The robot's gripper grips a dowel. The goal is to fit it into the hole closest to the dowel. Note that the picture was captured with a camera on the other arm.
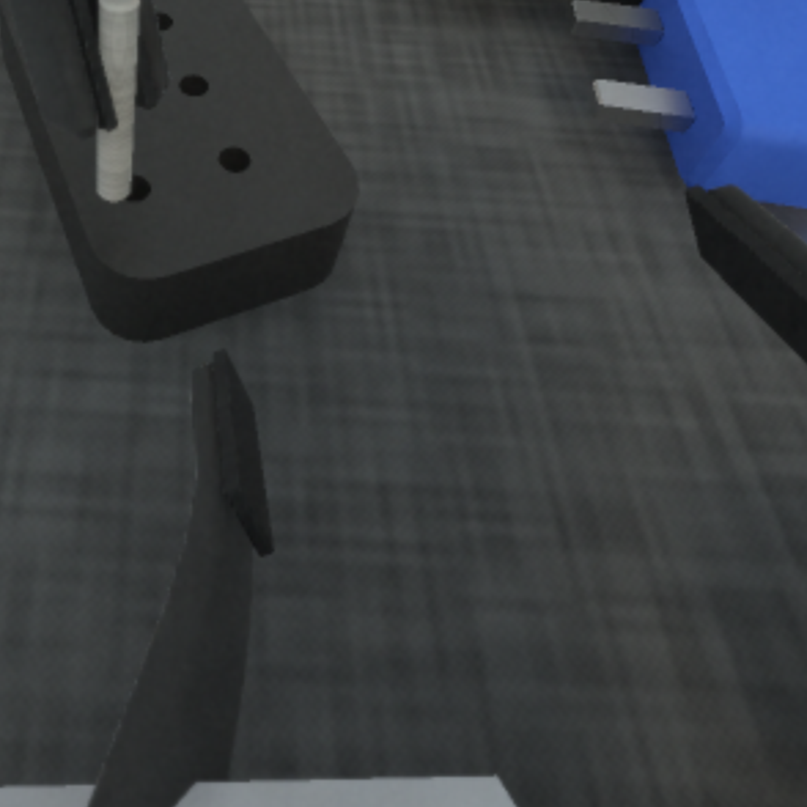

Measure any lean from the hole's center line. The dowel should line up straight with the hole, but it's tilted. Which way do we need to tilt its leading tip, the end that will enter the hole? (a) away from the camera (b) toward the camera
a

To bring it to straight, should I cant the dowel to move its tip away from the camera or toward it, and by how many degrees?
Tip away from the camera, 6°

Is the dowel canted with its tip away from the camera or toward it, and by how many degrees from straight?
Tip toward the camera, 6°

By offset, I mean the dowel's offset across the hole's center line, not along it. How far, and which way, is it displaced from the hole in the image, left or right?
3 mm left

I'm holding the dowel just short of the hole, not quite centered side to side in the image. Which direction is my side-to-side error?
Leftward.

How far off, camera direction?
4 mm too close to the camera.
